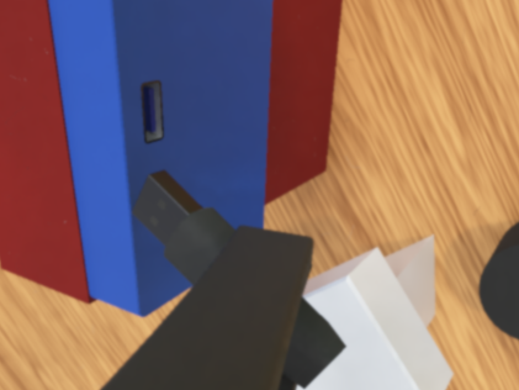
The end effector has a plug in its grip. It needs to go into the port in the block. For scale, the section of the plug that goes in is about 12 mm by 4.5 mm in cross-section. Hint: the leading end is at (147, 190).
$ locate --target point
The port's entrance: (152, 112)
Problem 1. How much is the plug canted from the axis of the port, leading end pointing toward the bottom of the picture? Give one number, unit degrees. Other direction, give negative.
-27
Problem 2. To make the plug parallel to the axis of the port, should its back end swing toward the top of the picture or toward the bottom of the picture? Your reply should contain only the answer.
up
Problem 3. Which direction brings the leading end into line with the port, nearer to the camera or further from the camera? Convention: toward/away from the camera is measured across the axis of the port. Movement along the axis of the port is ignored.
further
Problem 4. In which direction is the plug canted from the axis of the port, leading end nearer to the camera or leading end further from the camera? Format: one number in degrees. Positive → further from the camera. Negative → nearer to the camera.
-10
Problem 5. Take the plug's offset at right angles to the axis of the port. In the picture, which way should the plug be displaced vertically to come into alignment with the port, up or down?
Up
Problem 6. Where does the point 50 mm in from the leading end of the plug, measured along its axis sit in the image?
(314, 357)
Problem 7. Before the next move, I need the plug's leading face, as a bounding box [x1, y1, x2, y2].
[130, 168, 164, 212]
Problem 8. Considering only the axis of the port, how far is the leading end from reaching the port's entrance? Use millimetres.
7.3 mm
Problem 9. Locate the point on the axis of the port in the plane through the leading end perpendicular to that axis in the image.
(180, 121)
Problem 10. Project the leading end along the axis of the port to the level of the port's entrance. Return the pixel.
(119, 181)
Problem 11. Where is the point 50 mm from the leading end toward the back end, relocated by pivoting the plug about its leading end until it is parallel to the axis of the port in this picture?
(360, 264)
